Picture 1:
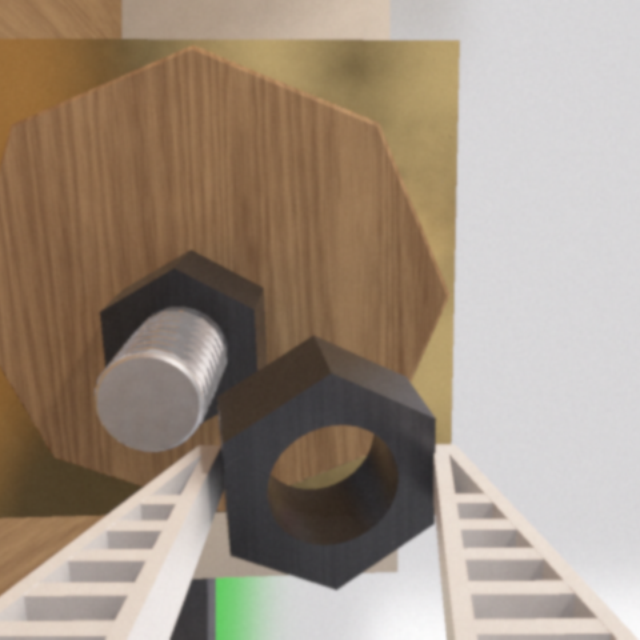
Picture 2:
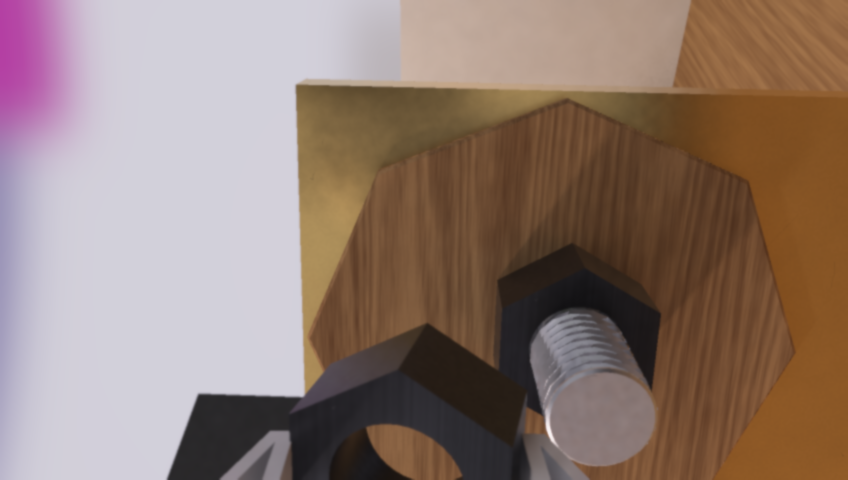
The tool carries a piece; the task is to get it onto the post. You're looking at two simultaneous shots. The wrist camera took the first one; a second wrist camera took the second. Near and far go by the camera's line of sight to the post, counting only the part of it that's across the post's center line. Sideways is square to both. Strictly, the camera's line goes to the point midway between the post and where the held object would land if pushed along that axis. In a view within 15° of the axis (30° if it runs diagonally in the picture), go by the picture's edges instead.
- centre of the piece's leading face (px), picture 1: x=316, y=436
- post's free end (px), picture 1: x=148, y=404
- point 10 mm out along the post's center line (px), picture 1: x=135, y=425
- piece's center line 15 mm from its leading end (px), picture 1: x=329, y=471
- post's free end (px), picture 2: x=602, y=419
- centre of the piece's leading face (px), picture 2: x=425, y=427
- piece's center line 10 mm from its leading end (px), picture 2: x=411, y=455
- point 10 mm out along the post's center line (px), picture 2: x=611, y=446
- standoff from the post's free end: 11 mm
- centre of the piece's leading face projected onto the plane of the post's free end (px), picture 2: x=426, y=400
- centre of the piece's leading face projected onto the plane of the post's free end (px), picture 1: x=318, y=414

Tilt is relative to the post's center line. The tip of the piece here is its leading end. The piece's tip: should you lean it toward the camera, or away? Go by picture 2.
toward

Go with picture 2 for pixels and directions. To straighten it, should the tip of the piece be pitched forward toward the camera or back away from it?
The tip should be pitched forward toward the camera.

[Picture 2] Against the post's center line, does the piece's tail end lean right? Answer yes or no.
no

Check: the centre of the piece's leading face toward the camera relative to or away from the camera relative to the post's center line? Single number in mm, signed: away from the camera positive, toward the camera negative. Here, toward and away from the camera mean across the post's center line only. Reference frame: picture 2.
-10
